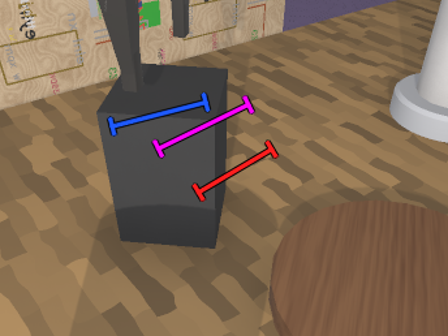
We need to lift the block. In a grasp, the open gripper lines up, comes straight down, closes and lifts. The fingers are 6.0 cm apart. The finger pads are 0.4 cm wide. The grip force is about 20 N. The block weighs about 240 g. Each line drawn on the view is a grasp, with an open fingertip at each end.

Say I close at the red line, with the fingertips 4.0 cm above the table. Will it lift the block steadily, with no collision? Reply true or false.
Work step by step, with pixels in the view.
Open fingertips: (198, 192) and (271, 149)
Way in: a finger hits the block at (189, 116).
Answer: false
